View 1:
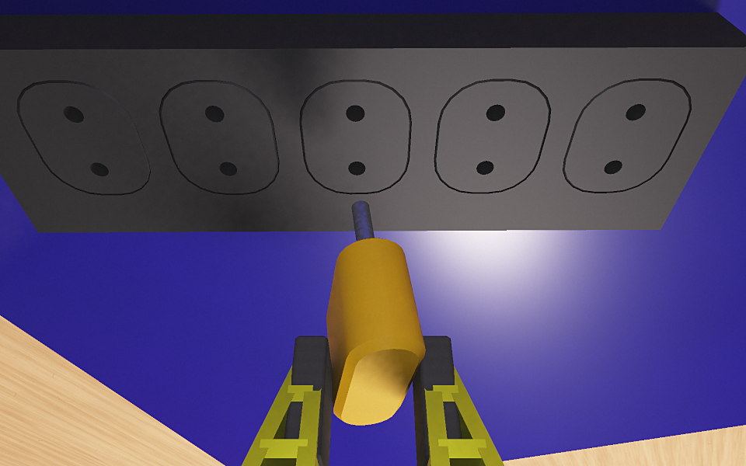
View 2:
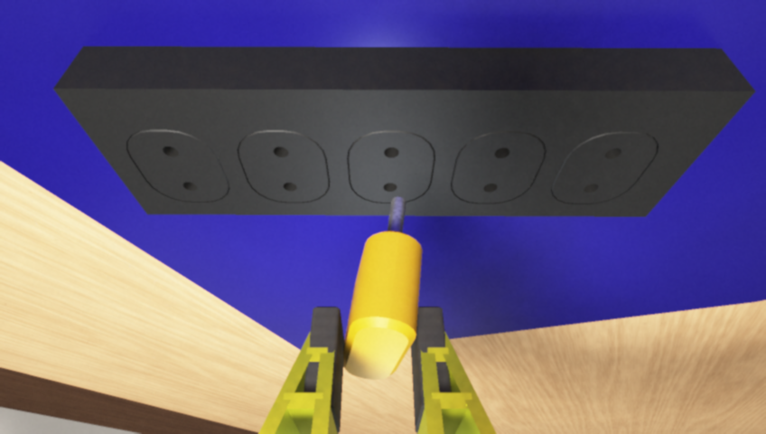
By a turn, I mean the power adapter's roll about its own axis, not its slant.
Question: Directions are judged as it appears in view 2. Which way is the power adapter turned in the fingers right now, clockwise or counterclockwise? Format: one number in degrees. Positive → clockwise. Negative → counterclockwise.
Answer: 9.6
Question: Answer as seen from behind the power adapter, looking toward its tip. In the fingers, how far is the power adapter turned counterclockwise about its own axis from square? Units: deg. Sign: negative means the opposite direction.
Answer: -9.6
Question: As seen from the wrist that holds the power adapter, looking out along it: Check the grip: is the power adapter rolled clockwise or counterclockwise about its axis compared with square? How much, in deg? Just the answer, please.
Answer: 9.6° clockwise
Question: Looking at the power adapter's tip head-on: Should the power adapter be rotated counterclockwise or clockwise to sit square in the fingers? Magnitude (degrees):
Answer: 9.6° clockwise
